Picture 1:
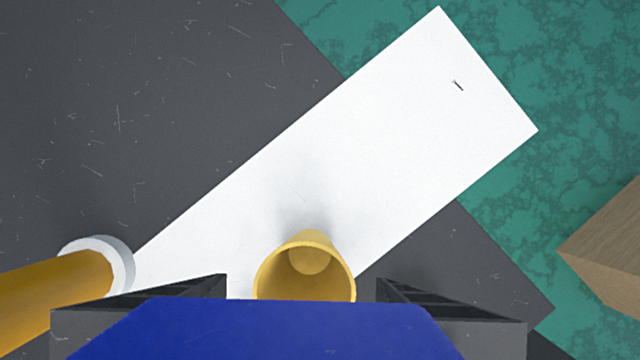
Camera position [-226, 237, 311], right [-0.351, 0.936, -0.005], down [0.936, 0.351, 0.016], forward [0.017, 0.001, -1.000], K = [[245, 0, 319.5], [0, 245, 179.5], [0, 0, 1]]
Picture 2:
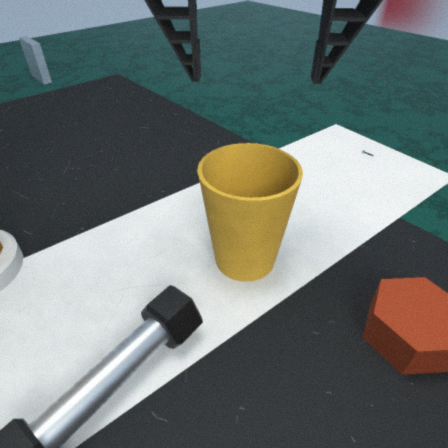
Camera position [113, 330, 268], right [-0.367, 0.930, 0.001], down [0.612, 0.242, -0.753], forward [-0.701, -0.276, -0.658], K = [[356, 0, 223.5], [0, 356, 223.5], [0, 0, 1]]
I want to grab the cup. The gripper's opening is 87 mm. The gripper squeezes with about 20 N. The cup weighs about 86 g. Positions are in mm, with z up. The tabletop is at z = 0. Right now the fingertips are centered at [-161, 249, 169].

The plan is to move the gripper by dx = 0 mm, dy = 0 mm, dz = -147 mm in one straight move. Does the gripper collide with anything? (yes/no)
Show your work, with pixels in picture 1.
Path of the gripper's tip: [301, 287] to [311, 230]
Height above the table: 169 mm to 22 mm
After 124 mm, the body of the gripper hits the cup at [338, 254].
Answer: yes

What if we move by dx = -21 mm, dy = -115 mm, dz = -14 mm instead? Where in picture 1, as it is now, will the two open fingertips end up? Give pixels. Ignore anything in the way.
[78, 182] and [214, 185]

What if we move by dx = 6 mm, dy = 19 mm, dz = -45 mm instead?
[270, 274] and [383, 277]
